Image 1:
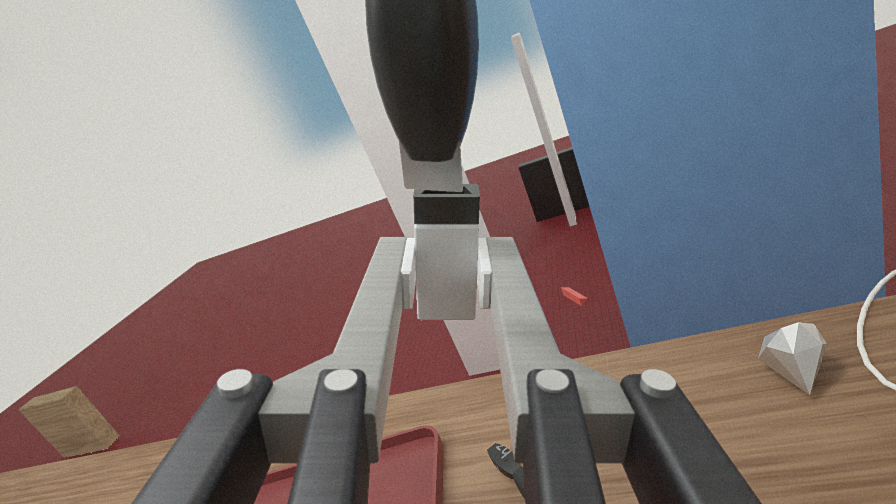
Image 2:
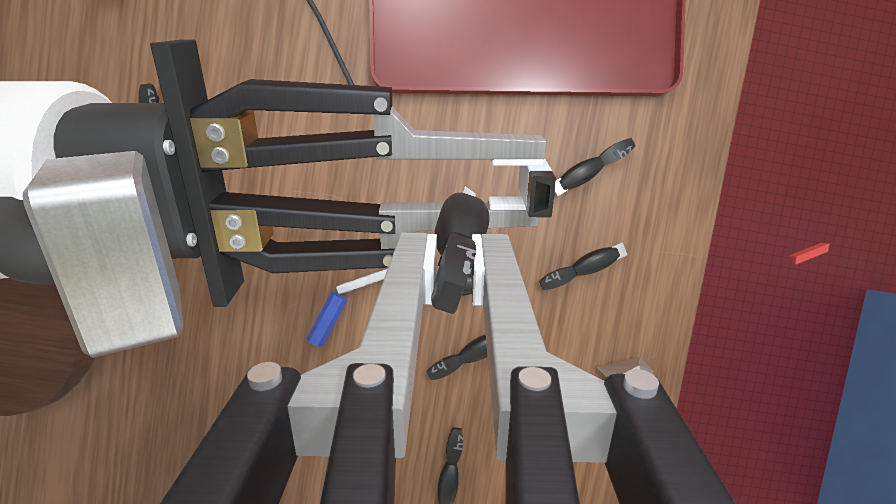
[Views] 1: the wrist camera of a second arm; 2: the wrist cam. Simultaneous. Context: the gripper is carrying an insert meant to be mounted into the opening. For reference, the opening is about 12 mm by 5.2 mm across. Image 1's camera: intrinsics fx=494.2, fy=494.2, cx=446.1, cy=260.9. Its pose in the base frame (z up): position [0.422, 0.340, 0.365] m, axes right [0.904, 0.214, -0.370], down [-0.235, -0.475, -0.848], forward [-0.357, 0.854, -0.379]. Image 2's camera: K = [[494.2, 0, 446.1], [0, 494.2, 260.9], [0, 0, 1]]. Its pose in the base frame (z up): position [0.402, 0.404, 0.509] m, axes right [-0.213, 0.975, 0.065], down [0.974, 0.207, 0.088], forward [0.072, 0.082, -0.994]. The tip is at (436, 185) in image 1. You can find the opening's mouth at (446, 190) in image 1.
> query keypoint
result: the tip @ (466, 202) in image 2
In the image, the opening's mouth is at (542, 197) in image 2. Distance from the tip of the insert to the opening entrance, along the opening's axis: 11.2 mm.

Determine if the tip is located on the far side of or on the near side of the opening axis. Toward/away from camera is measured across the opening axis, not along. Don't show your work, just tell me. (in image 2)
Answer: near side

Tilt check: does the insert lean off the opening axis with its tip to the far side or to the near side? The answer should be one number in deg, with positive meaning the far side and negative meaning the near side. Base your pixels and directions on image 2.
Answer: 5

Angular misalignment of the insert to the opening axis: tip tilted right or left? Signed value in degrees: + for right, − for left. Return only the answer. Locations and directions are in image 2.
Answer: 3

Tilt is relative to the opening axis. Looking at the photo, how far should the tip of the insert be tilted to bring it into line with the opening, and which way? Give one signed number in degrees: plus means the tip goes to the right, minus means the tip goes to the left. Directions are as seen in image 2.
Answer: -3°

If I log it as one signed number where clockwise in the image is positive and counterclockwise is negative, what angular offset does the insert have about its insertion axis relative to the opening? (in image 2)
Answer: 16°

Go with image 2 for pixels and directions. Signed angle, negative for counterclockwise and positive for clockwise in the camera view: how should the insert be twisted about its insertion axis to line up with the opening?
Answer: -16°
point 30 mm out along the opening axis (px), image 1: (446, 52)
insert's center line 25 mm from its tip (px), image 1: (423, 30)
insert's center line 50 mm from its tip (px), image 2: (455, 259)
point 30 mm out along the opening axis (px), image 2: (557, 230)
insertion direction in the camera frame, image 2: [0.02, -0.45, 0.89]
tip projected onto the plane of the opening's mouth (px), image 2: (465, 191)
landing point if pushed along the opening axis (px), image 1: (437, 242)
